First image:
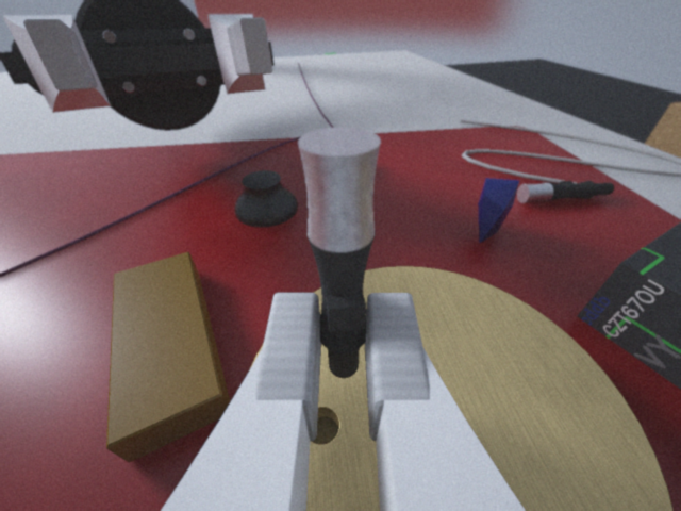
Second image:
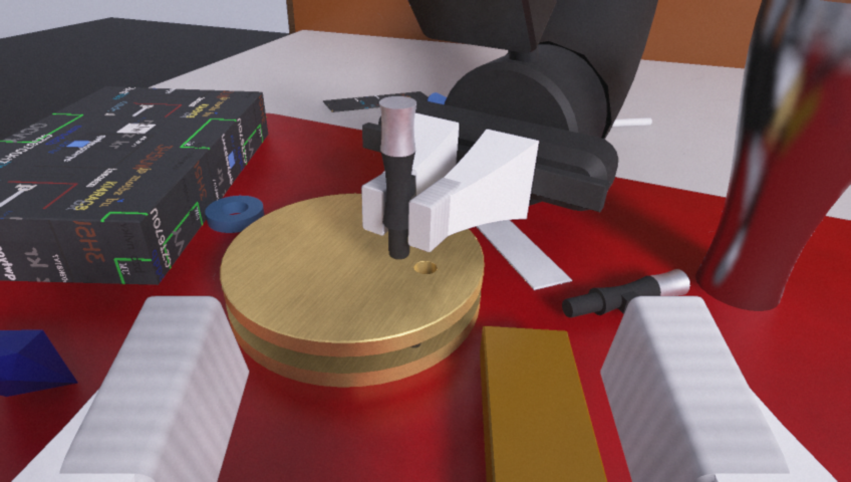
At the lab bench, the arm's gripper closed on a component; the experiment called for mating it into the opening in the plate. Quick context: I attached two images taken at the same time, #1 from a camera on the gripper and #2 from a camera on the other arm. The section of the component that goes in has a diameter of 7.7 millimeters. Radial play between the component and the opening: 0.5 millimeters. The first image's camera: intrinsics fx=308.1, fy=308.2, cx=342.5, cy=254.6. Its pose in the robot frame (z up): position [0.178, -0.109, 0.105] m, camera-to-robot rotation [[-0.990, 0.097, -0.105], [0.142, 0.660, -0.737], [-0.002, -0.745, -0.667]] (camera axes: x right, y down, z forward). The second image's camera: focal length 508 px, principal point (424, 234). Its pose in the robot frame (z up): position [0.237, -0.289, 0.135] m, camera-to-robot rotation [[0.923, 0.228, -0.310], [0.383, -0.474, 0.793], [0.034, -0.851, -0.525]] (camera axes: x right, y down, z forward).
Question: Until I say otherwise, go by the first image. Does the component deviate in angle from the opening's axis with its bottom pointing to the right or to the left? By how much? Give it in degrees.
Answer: Right, 0.4 degrees

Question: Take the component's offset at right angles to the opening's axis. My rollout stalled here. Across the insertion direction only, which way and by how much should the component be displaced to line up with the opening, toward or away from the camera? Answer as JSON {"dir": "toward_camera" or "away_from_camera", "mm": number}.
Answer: {"dir": "toward_camera", "mm": 10}

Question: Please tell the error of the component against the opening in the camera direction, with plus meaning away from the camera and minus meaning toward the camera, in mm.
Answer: +10 mm

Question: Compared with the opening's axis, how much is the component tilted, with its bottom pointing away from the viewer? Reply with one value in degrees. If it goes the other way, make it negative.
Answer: -2.4

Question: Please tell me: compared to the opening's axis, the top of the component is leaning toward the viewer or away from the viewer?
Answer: Away

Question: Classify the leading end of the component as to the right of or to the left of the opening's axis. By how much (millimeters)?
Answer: Right, 6 mm

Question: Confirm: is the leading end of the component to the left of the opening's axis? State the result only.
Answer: No

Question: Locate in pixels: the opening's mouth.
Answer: (322, 424)

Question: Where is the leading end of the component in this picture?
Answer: (343, 364)

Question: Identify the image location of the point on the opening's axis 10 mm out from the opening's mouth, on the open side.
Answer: (320, 408)

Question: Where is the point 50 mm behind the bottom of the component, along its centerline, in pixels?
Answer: (340, 186)

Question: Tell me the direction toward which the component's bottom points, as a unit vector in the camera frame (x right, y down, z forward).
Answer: [0.01, 0.77, 0.64]

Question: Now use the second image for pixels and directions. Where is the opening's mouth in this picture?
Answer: (425, 267)

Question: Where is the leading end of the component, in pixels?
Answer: (399, 253)

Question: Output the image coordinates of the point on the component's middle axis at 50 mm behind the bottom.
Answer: (398, 124)

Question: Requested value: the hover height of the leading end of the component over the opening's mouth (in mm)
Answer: 10 mm

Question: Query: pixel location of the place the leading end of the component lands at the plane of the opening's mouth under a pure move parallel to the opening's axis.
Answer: (398, 276)

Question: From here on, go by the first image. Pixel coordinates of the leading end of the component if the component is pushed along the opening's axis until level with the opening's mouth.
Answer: (343, 383)

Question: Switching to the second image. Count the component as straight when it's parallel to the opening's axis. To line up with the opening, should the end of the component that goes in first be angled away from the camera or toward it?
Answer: toward

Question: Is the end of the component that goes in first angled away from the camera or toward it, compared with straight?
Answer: away
